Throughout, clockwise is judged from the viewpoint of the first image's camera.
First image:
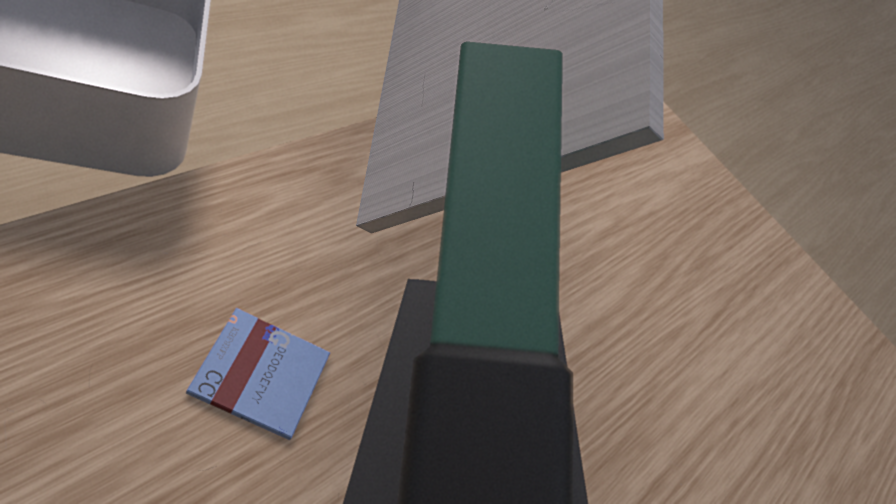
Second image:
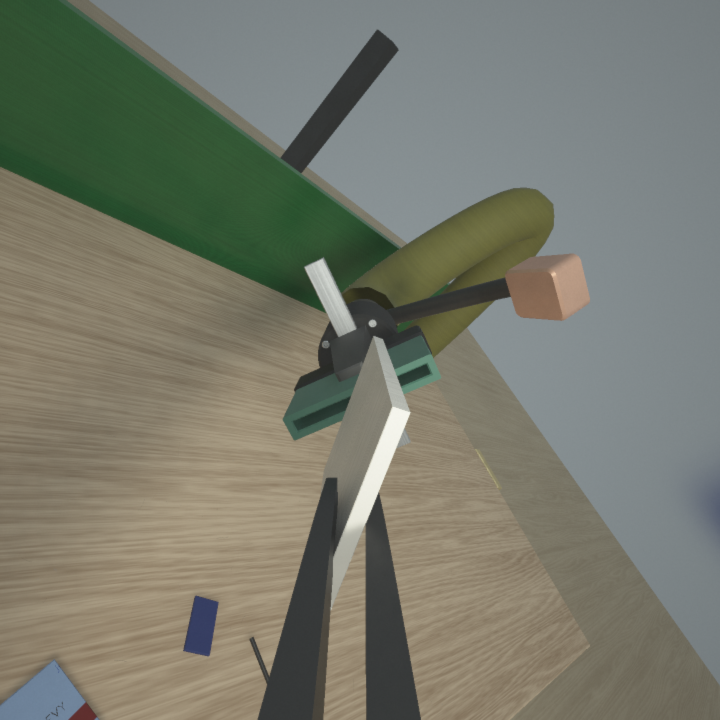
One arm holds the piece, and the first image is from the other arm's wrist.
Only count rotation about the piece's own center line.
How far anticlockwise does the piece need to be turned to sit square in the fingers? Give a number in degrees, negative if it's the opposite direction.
-20
